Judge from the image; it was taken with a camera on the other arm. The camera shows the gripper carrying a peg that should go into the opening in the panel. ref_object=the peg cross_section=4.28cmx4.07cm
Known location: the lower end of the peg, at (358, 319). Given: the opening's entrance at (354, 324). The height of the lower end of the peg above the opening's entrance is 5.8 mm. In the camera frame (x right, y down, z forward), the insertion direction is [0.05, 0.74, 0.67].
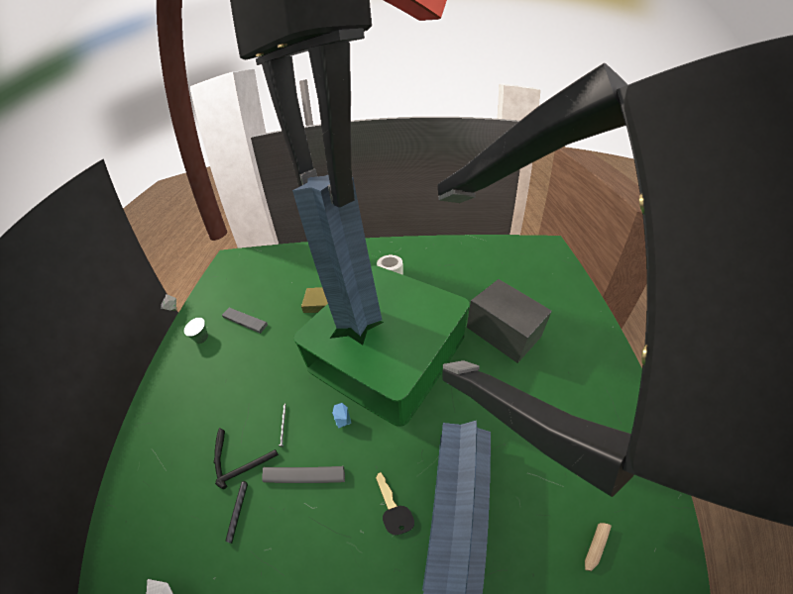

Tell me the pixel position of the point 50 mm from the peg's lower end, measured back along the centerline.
(346, 275)

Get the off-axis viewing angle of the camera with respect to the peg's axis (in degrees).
48 degrees

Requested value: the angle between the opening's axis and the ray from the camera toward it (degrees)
44 degrees

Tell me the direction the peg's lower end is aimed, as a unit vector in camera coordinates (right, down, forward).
[0.12, 0.77, 0.63]

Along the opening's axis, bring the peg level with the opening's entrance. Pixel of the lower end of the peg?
(359, 323)

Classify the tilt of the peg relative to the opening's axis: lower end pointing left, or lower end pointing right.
right

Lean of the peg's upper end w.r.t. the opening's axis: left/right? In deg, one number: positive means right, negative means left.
-3

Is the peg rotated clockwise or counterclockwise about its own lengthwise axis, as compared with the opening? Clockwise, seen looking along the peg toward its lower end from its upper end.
clockwise

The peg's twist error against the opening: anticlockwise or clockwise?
The twist error is clockwise.

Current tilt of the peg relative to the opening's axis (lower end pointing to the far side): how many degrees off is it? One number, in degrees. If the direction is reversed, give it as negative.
-4

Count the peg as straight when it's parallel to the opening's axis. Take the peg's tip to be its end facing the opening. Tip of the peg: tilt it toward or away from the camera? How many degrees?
Away, 4°

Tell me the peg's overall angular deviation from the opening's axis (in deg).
5 degrees
